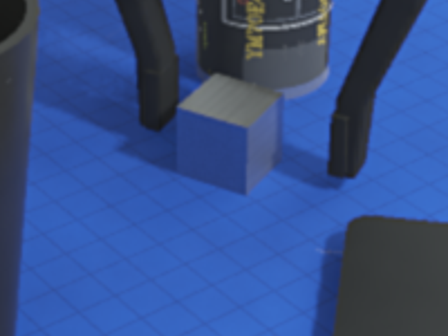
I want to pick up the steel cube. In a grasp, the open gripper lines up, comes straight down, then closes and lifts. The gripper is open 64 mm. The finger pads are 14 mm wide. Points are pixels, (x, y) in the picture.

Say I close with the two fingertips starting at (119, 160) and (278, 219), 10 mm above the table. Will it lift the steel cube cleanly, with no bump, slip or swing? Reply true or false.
false
